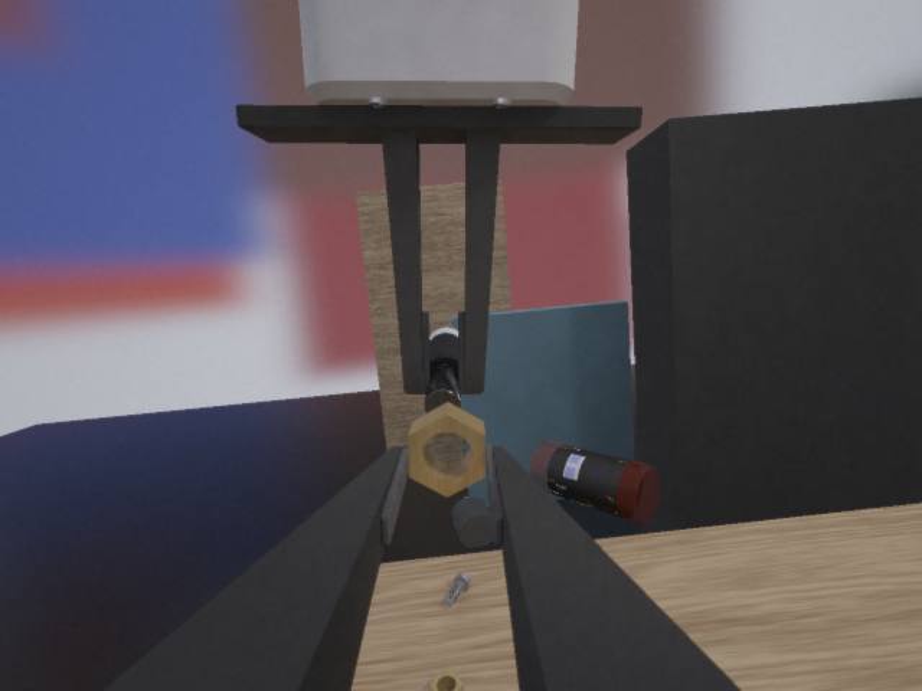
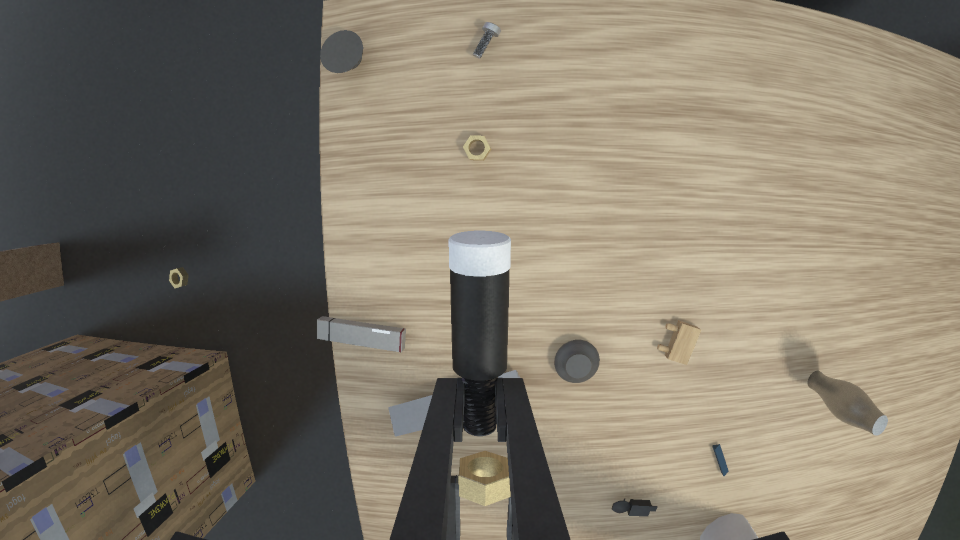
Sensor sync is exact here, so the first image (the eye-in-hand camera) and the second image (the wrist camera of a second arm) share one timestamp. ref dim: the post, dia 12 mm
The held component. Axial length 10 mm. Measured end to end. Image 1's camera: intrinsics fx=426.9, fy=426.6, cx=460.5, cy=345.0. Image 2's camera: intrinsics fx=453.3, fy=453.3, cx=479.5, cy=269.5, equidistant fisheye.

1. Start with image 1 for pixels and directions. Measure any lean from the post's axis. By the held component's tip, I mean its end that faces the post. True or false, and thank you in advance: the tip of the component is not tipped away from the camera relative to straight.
False
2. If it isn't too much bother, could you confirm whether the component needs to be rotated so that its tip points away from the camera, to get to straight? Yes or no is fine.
No
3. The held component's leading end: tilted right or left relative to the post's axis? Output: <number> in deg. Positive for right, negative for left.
1
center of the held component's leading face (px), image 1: (448, 440)
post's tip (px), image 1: (442, 406)
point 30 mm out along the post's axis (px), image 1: (439, 457)
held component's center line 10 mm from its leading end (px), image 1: (447, 456)
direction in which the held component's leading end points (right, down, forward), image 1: [0.00, -0.18, 0.98]
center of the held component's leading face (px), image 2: (485, 466)
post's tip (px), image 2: (479, 426)
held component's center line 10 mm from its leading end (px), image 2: (484, 487)
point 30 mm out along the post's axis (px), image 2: (479, 486)
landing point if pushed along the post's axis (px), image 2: (485, 425)
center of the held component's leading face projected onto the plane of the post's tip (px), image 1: (449, 408)
